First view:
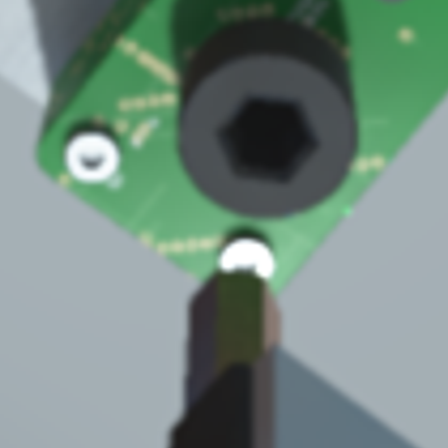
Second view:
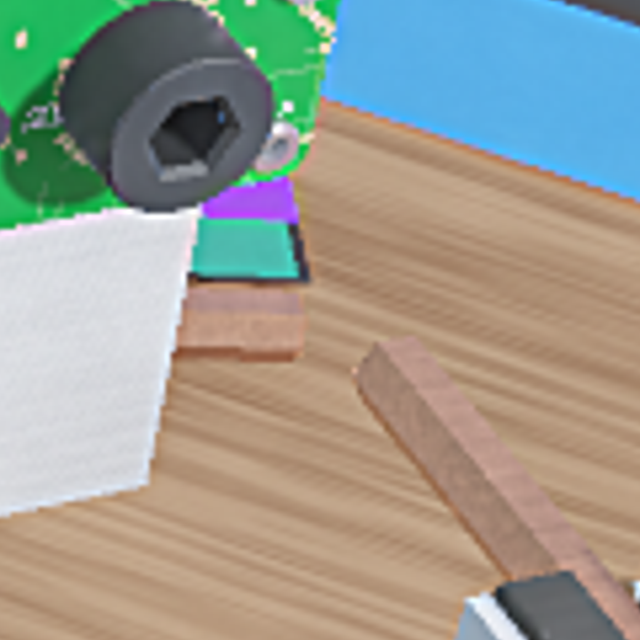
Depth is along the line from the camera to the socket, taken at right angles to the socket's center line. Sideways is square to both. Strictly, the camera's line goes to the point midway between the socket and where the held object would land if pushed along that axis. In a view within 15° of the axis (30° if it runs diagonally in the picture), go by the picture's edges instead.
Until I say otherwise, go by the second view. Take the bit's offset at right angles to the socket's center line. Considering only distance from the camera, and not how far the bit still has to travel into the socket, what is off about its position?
It is too far from the camera
